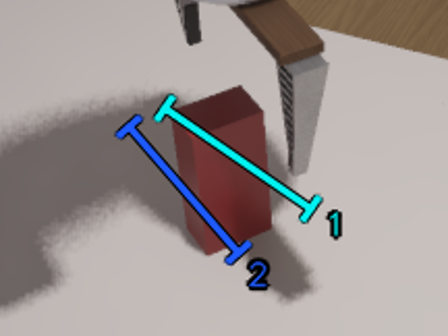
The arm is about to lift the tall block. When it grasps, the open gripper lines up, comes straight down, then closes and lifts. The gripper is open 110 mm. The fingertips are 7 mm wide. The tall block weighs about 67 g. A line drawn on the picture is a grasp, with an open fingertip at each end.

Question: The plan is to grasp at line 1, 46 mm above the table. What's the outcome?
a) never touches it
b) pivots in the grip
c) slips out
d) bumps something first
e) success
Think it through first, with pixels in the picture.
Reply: Open fingertips: (165, 108) and (310, 208)
Way in: clear.
The fingers overlap it by 35 mm from their tips.
Width at the pads: 25 mm
Once gripped, the pads press on it about 10° from head-on.
Weight: about 67 g
Center of mass: (223, 172), 8 mm horizontally from the middle of where it's gripped
The pads can hold that.
Answer: e
